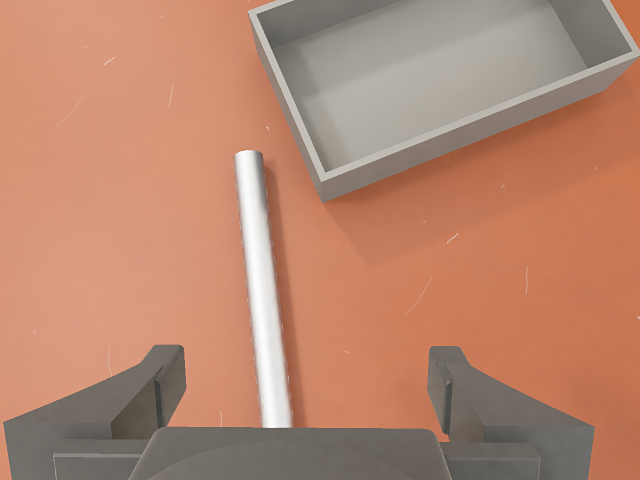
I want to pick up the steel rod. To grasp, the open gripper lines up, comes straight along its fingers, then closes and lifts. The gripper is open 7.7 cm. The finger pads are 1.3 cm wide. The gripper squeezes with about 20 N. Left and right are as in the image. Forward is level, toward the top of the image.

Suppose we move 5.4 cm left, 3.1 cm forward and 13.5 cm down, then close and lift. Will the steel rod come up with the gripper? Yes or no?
Yes

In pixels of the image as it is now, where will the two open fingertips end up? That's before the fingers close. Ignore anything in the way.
(158, 305) and (289, 306)

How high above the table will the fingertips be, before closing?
0.6 cm
